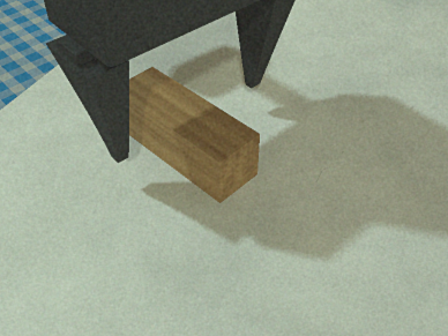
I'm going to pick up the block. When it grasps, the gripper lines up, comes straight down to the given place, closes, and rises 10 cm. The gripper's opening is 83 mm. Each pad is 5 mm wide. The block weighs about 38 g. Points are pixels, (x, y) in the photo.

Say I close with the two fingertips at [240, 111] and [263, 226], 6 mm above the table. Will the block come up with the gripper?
No
